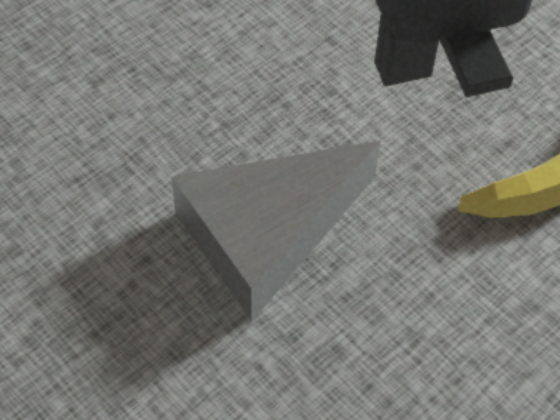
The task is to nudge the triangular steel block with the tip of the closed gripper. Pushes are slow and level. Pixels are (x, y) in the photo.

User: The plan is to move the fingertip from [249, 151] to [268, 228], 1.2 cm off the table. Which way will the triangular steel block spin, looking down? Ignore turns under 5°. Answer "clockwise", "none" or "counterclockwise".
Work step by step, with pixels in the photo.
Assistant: In the photo, it goes mostly down.
The center of mass is at [268, 218]. Projected to the push's height, it's at [268, 224].
The push's line passes through the center of mass.
Pushing down, through the center of mass, slides it with almost no turn.
Answer: none
